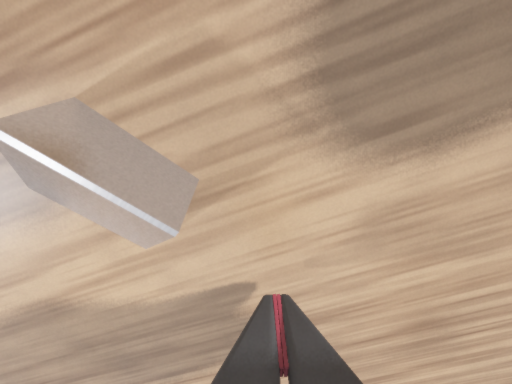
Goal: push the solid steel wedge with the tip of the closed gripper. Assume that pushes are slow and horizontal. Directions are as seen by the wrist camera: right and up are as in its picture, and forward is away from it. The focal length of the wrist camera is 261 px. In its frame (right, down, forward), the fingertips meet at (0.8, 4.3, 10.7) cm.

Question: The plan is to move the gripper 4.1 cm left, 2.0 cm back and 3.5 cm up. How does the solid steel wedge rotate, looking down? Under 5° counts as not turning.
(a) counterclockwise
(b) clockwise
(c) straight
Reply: c
